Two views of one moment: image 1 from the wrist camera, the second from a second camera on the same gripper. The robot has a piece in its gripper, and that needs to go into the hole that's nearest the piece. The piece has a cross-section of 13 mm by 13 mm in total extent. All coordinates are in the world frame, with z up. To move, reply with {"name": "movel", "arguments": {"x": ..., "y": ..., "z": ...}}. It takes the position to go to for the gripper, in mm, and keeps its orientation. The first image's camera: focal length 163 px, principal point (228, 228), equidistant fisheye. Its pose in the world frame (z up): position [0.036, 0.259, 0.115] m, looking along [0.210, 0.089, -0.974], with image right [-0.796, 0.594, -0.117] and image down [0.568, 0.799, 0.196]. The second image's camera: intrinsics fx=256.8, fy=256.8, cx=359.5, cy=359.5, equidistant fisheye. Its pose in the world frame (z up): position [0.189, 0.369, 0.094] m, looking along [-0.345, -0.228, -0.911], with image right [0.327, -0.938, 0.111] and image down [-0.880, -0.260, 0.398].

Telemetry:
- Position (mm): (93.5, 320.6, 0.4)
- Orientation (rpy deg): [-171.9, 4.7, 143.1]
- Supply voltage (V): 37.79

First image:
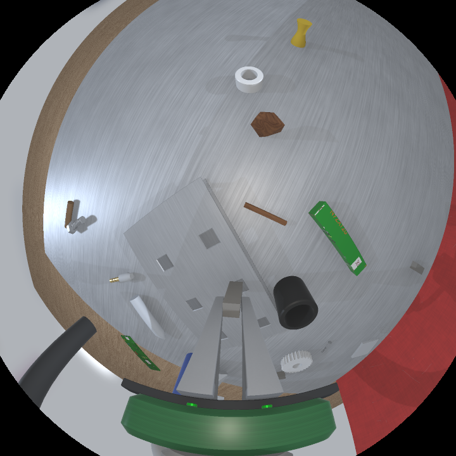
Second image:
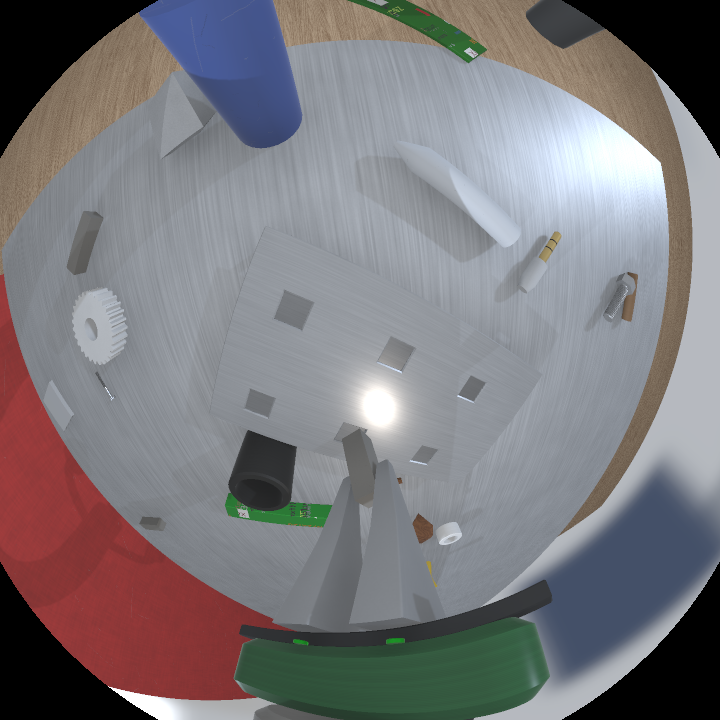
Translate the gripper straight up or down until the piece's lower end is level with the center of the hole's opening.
{"name": "movel", "arguments": {"x": 93.5, "y": 320.6, "z": -3.2}}
